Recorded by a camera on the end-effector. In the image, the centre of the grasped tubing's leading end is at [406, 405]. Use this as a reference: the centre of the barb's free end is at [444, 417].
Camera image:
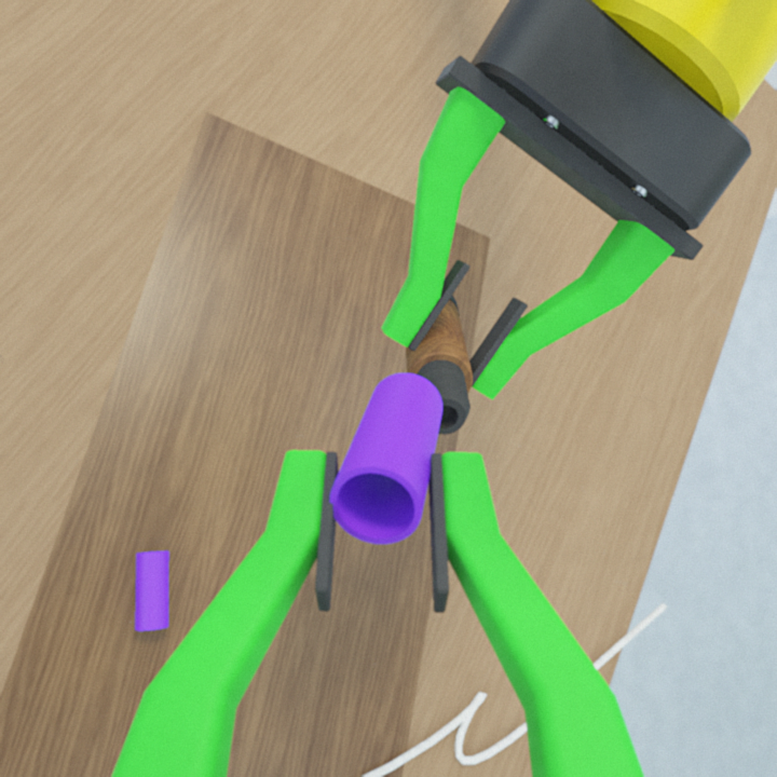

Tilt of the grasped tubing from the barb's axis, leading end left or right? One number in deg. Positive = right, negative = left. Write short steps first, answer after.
Leading end at [406, 405]
30 mm back along its center line: [388, 465]
If it were straight, that would be at [409, 475]
The difference has a component of 20.5 px left
At about 4.41 px/mm, that's 20.5 / 4.41 = 4.6 mm
Its back end leans asin(4.6 / 30) = 9° that way, so its leading end points right
Final answer: 9
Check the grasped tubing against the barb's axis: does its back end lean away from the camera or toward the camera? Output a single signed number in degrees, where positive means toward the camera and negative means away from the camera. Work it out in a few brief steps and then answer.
Leading end at [406, 405]
30 mm back along its center line: [388, 465]
If it were straight, that would be at [409, 475]
The difference has a component of 10.6 px toward the camera
At about 3.52 px/mm, that's 10.6 / 3.52 = 3.0 mm
Its back end leans asin(3.0 / 30) = 6° that way, so its leading end points away from the camera
Final answer: 6
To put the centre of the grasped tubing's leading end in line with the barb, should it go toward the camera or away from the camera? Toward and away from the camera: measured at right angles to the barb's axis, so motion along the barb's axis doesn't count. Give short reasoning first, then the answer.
Leading end at [406, 405], barb at [444, 417]
Gap along the axis ≈ 10.8 mm
Pushed straight on, it lands at [406, 384]
Its miss has a component of 35.5 px toward the camera
Scale that way ≈ 2.97 px/mm
Offset = 35.5 / 2.97 = 12.0 mm
Final answer: Away
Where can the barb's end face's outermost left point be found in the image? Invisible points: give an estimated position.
[423, 418]
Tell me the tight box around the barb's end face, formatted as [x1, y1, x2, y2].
[423, 399, 466, 434]
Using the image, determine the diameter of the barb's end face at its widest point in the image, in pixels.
43
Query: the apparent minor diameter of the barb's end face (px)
35
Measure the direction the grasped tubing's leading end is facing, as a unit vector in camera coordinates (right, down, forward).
[0.17, -0.43, 0.89]
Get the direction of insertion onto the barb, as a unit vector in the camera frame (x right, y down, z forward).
[0.00, -0.51, 0.86]
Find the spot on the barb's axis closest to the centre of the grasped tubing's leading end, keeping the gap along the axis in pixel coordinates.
[447, 438]
